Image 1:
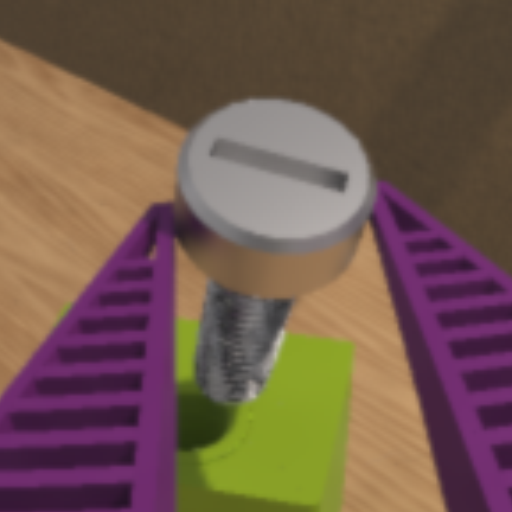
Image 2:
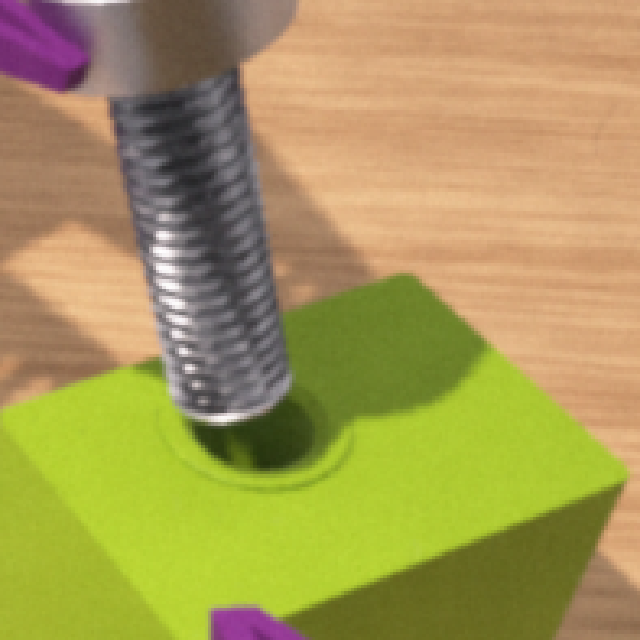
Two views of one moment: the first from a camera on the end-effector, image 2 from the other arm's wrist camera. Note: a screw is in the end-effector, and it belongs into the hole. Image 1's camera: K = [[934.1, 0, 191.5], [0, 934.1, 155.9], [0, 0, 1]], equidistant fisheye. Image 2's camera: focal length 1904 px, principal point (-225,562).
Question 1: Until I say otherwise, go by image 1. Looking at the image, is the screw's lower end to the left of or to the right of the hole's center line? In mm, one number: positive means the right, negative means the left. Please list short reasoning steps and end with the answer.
Tip at (230,372), hole at (189,415)
Gap along the axis ≈ 14.7 mm
Pushed straight in, it lands at (232,410)
Its miss has a component of 43.4 px to the right
Scale that way ≈ 3.76 px/mm
Offset = 43.4 / 3.76 = 11.5 mm
So: +11.5
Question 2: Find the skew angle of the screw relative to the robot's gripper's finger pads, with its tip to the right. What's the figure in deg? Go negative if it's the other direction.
-10
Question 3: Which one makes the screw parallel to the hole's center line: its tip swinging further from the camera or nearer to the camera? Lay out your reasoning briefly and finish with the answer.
Tip at (230,372)
50 mm back along its center line: (257,262)
If it were straight, that would be at (222,214)
The difference has a component of 40.8 px nearer to the camera
At about 2.77 px/mm, that's 40.8 / 2.77 = 14.7 mm
Its back end leans asin(14.7 / 50) = 17° that way, so its tip points further from the camera
So: nearer
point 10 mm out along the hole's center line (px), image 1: (186,390)
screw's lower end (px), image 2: (231,388)
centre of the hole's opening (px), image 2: (254,418)
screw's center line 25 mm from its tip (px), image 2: (206,261)
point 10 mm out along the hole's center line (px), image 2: (265,374)
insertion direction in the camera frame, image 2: [0.00, 0.67, 0.74]
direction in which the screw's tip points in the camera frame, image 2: [0.30, 0.73, 0.61]
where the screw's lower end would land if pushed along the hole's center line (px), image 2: (216,452)
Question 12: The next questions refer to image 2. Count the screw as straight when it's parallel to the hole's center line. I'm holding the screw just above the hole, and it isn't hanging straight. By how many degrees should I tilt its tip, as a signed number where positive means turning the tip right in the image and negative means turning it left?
-19°
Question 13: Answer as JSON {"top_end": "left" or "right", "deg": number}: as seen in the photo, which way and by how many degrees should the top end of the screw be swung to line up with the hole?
{"top_end": "right", "deg": 19}
